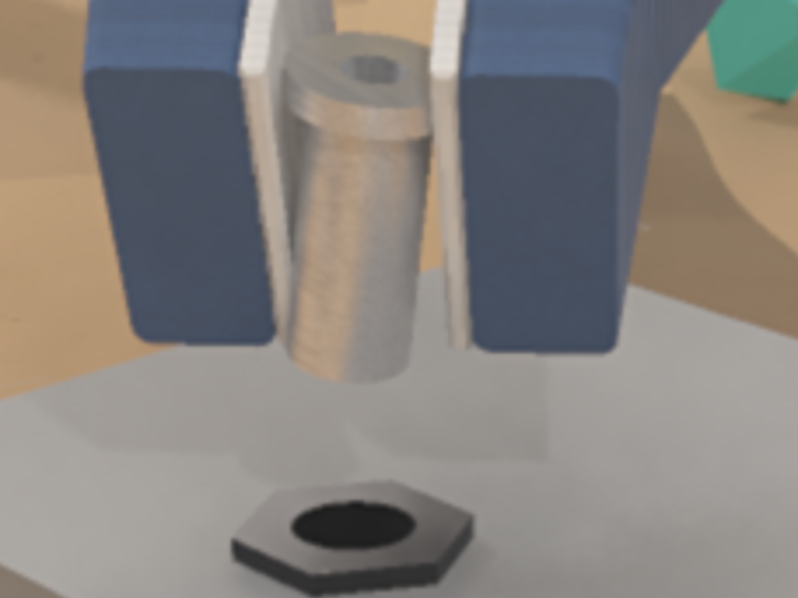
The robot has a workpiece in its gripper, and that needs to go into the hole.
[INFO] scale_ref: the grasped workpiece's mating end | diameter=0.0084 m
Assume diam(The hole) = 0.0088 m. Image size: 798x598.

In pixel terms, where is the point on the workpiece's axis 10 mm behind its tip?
(360,213)
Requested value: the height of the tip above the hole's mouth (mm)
12.3
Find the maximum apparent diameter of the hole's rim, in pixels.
126
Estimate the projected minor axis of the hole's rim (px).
50
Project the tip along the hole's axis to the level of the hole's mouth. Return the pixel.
(353,524)
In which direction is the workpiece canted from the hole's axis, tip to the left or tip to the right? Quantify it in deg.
6° left
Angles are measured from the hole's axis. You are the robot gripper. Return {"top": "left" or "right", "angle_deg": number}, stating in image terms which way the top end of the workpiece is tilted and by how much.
{"top": "right", "angle_deg": 6}
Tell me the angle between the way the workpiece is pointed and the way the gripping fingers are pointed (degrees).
71
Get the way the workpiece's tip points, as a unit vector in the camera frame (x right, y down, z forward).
[-0.11, 0.74, 0.66]
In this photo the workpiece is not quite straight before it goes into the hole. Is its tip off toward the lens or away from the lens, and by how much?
Away from the lens, 9°
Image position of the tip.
(348,352)
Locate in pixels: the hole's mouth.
(353,525)
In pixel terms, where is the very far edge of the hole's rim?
(352,500)
